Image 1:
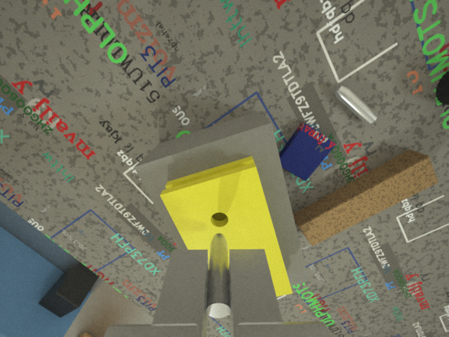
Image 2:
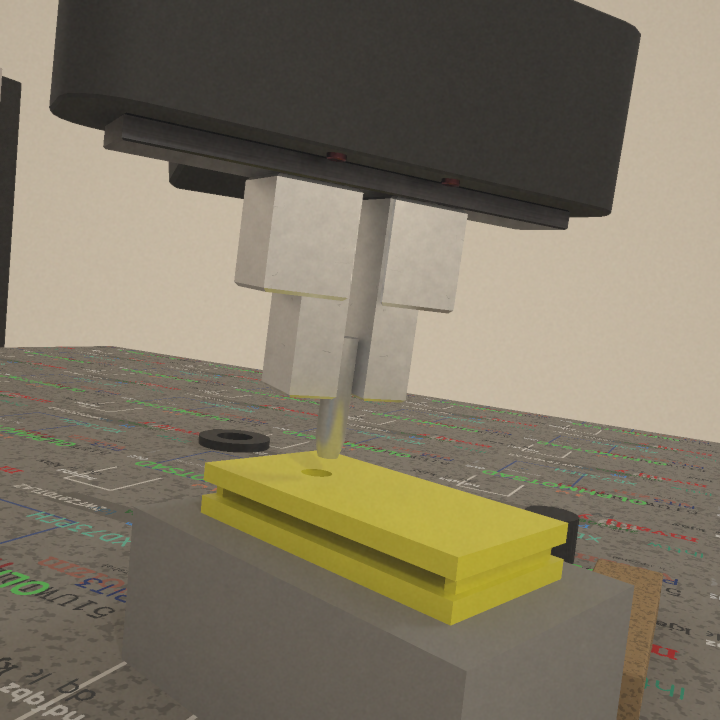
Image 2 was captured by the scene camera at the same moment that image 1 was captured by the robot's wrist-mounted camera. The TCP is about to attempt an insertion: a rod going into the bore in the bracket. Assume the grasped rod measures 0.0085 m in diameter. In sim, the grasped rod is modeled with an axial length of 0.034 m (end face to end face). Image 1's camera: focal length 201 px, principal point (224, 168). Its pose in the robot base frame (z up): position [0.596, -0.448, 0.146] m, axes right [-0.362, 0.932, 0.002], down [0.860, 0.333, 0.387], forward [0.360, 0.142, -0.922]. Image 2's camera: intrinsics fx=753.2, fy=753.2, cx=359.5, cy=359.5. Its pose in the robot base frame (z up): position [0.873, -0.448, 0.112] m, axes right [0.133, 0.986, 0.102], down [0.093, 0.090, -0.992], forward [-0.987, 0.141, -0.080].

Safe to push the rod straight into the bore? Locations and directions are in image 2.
No. Shift the rod 2.7 mm left and 5.5 mm away from the camera. Then push it straight in.
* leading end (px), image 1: (219, 237)
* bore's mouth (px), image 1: (219, 219)
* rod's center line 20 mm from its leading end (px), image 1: (218, 273)
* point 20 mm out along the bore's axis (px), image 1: (218, 249)
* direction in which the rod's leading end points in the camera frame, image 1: [-0.02, -0.42, 0.91]
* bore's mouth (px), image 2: (316, 472)
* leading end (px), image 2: (327, 456)
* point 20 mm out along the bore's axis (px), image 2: (323, 405)
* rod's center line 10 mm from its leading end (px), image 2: (332, 421)
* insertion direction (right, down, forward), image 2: [-0.10, 0.99, 0.08]
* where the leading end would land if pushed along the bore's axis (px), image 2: (325, 478)
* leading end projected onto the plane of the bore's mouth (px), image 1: (219, 229)
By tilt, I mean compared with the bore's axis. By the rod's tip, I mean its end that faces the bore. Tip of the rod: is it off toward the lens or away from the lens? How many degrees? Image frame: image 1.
Toward the lens, 2°
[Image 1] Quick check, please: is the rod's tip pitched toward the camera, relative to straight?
Yes
